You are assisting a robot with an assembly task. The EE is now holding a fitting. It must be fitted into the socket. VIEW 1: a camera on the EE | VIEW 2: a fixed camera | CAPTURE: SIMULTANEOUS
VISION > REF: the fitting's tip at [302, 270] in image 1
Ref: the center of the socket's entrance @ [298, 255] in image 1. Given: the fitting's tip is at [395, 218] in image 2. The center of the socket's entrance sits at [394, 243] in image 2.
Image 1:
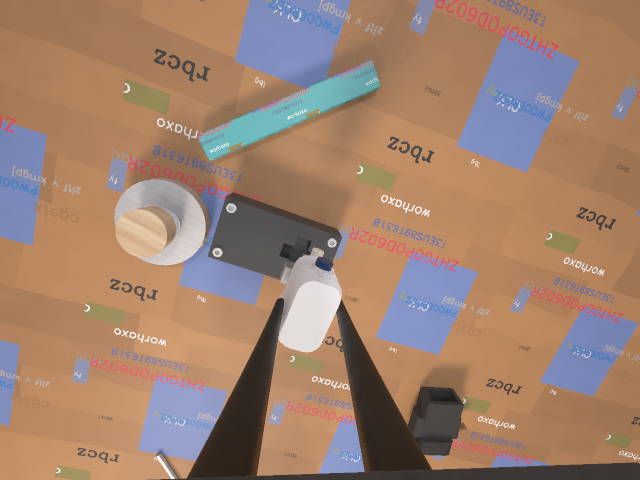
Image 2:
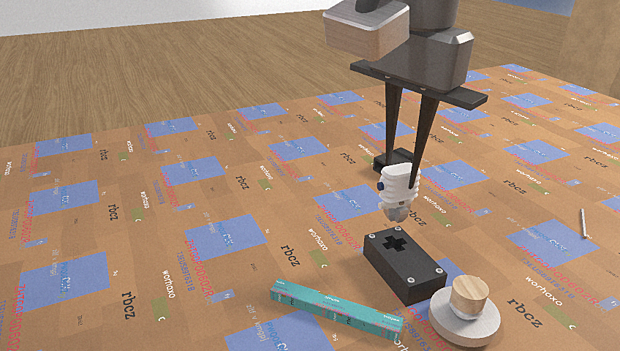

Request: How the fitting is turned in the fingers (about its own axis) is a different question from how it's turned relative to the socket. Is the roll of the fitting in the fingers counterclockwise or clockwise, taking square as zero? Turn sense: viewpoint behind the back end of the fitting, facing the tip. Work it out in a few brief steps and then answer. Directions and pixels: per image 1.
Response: Across its tip, its midline runs from [290, 266] to [314, 274]
Square in the fingers, that would run from [289, 270] to [315, 269]
So it's rolled about 22° clockwise
So: clockwise
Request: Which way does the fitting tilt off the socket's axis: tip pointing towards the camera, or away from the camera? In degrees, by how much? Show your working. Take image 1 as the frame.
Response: If it were straight, the fitting would be seen about 21° from end-on
It's seen about 22° from end-on
Its back end leans 22 - 21 = 1° away from the camera, so its tip points towards the camera
So: 1° towards
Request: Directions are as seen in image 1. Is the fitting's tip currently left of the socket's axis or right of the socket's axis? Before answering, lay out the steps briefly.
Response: Tip at [302, 270], socket at [298, 255]
Gap along the axis ≈ 30.3 mm
Pushed straight in, it lands at [301, 254]
Its miss has a component of 3.0 px right
Scale that way ≈ 1.49 px/mm
Offset = 3.0 / 1.49 = 2.0 mm
So: right
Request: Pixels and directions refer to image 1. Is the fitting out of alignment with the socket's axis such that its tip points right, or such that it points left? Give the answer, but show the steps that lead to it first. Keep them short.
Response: Tip at [302, 270]
50 mm back along its center line: [309, 313]
If it were straight, that would be at [304, 310]
The difference has a component of 4.7 px right
At about 2.3 px/mm, that's 4.7 / 2.3 = 2.0 mm
Its back end leans asin(2.0 / 50) = 2° that way, so its tip points left
So: left
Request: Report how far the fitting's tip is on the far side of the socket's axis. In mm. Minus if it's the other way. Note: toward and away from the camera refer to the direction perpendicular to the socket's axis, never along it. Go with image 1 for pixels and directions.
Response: -0.6
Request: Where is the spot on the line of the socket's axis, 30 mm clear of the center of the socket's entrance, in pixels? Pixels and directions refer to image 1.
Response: [299, 271]
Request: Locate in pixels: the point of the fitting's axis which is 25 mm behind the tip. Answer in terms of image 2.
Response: [398, 196]
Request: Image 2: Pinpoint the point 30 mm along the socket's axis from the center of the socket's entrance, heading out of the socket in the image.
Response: [397, 219]
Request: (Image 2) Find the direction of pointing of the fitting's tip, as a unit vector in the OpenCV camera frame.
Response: [0.00, 0.88, 0.47]
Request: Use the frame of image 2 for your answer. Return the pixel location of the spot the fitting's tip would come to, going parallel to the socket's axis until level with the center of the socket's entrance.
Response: [392, 242]
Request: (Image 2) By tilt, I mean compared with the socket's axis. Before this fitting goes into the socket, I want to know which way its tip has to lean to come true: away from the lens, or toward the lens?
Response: Away from the lens
